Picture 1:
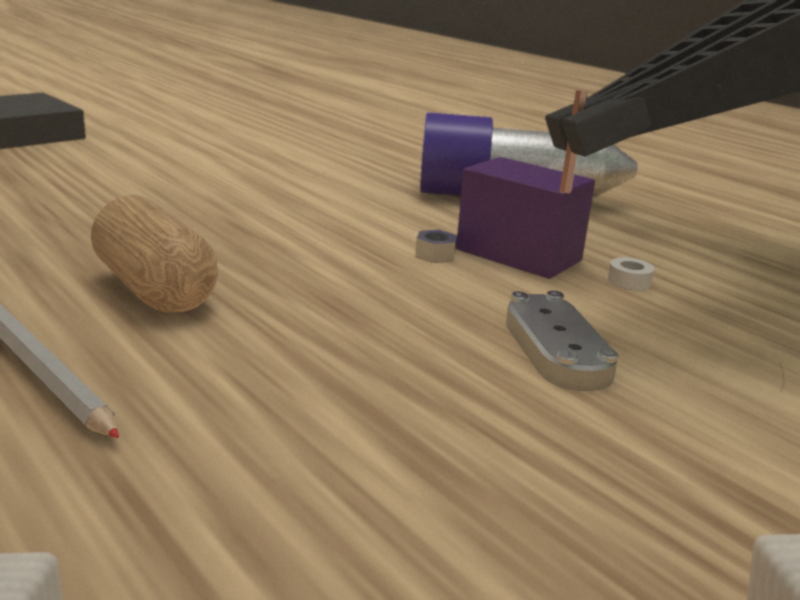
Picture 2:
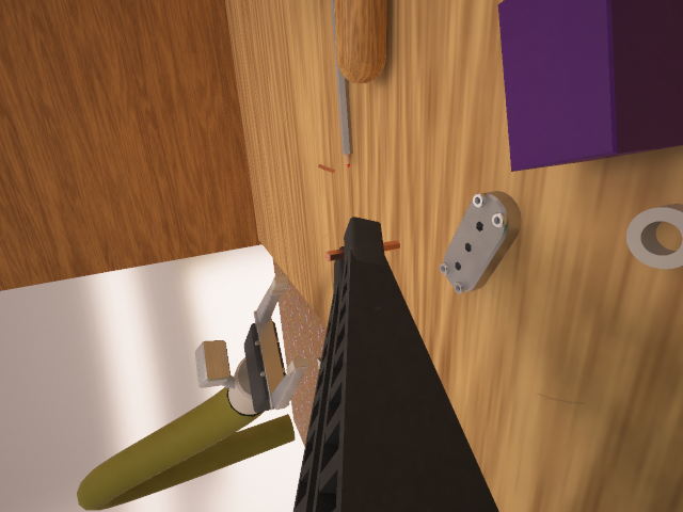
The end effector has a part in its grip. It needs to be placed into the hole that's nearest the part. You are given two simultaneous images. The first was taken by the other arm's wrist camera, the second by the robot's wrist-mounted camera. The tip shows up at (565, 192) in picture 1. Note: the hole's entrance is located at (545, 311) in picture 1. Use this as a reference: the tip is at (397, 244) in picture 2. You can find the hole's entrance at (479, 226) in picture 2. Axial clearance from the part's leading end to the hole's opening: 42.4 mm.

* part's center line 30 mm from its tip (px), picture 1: (580, 97)
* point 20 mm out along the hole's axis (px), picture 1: (553, 256)
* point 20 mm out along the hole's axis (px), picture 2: (442, 233)
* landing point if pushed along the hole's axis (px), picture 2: (480, 227)
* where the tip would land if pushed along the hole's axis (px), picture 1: (547, 311)
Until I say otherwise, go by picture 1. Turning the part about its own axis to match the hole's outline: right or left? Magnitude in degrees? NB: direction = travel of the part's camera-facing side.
Hard to tell from this view: somewhere between 15° left and 23° right. I'd look again from closer, or from another side.
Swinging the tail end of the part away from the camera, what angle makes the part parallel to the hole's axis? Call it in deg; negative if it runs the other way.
-9
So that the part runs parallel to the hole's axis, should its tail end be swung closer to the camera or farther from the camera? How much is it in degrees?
closer, 9°
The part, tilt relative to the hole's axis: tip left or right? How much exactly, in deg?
left, 1°
